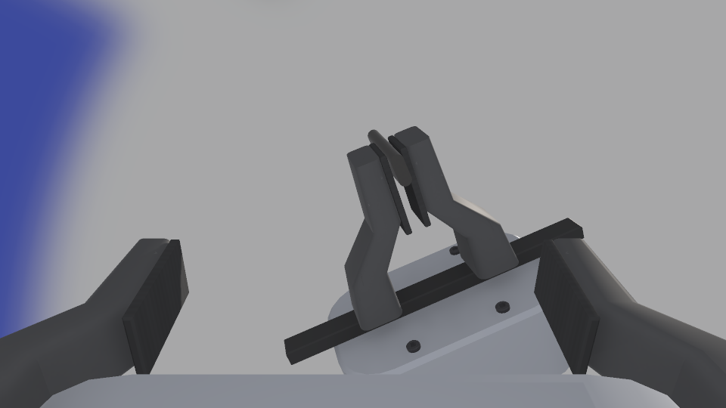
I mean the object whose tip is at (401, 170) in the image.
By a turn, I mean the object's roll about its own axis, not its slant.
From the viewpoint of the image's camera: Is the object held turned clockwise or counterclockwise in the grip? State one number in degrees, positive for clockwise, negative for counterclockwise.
-4
